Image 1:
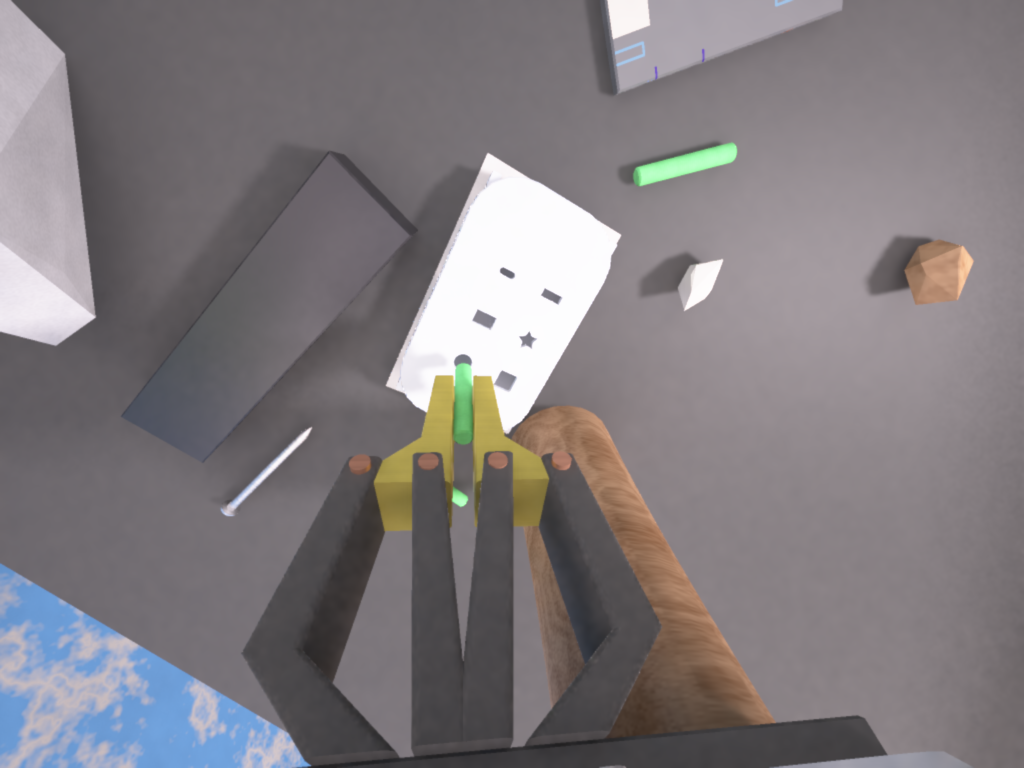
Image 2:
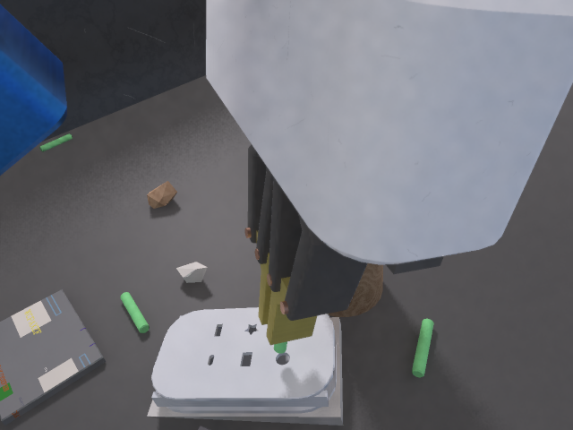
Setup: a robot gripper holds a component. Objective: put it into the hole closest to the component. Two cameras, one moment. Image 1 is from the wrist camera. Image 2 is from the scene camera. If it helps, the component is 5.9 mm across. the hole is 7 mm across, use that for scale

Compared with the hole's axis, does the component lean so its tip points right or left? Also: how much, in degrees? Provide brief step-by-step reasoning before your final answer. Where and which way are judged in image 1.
Tip at (463, 369)
30 mm back along its center line: (463, 429)
If it were straight, that would be at (466, 406)
The difference has a component of 5.0 px left
At about 3.49 px/mm, that's 5.0 / 3.49 = 1.4 mm
Its rear end leans asin(1.4 / 30) = 3° that way, so its tip points right
Final answer: Right, 3 deg

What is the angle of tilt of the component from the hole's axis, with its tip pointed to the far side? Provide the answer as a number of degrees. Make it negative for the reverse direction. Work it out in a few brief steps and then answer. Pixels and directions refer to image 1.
If it were straight, the component would be seen about 21° from end-on
It's seen about 36° from end-on
Its rear end leans 36 - 21 = 15° to the far side, so its tip points to the near side
Final answer: -15
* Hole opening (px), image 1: (462, 362)
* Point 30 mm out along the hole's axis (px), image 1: (465, 396)
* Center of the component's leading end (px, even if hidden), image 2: (279, 349)
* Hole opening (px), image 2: (282, 358)
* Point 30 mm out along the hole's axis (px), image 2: (271, 317)
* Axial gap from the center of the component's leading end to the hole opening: 7.3 mm
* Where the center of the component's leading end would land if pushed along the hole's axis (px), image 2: (282, 358)
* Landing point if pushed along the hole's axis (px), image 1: (462, 362)

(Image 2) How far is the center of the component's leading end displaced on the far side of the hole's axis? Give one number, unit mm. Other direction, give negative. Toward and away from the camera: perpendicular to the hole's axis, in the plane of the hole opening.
0.0
